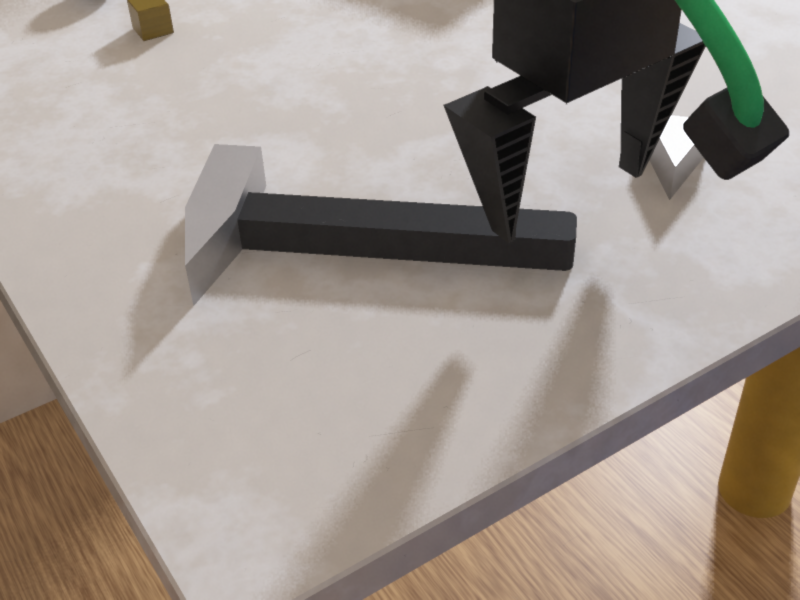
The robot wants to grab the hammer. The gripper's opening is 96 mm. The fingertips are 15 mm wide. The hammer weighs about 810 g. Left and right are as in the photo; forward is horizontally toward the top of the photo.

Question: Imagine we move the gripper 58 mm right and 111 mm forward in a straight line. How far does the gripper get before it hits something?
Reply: All the way
